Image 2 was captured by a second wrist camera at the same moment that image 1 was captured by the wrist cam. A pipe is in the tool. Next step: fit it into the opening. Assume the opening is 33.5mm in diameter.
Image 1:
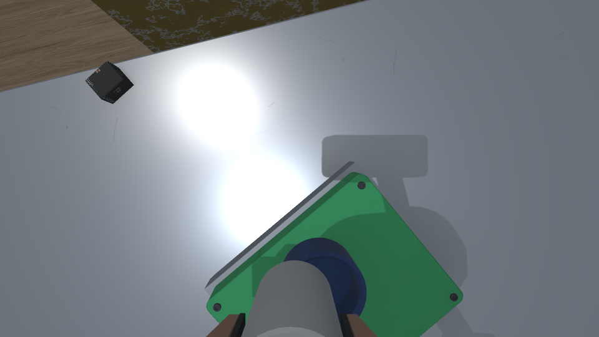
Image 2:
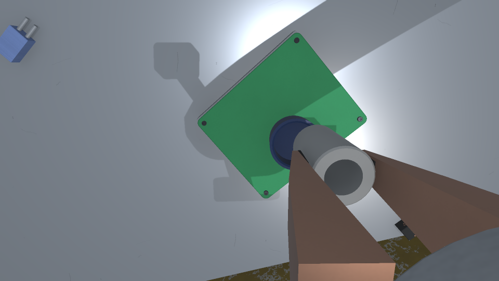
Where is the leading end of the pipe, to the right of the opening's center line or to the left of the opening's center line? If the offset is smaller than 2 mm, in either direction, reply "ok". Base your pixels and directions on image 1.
Left
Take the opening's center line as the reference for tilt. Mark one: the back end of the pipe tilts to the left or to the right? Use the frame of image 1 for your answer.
left
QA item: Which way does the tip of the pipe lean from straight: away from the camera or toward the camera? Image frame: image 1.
The tip leans 4° away from the camera.
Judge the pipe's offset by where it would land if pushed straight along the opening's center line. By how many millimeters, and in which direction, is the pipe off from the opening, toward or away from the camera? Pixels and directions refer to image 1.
3 mm toward the camera
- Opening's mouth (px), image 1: [323, 294]
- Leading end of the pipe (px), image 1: [294, 297]
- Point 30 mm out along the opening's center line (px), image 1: [334, 333]
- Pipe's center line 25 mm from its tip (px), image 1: [293, 327]
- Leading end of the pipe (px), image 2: [315, 147]
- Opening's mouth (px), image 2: [296, 145]
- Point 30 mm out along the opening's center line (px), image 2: [301, 154]
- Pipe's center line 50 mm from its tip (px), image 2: [338, 172]
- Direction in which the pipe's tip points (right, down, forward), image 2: [0.01, -0.25, 0.97]
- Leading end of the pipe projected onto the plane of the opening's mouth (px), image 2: [314, 145]
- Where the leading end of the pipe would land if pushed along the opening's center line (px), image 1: [294, 293]
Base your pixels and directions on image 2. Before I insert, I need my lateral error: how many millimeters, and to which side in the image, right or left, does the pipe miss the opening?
14 mm, right
